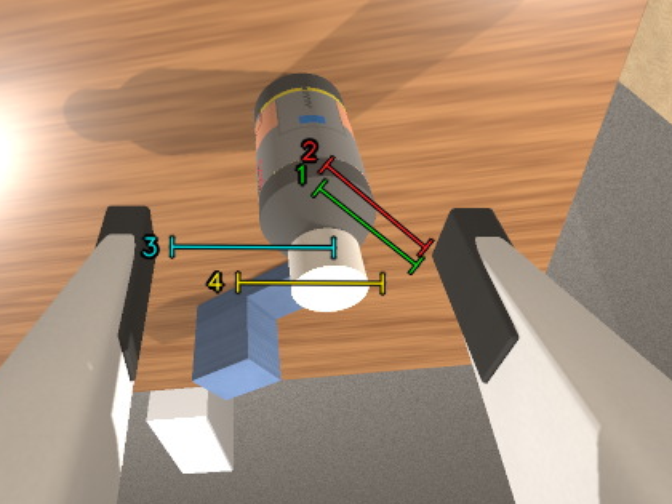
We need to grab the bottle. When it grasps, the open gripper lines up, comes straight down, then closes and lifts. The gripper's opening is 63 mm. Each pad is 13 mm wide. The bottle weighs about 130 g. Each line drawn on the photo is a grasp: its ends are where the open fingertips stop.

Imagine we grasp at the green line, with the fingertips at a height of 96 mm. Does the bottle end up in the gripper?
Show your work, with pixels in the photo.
Open fingertips: (319, 188) and (416, 265)
Way in: clear.
The fingers overlap it by 22 mm from their tips.
They meet a corner or a slope.
That's too steep for friction to hold.
Answer: No.
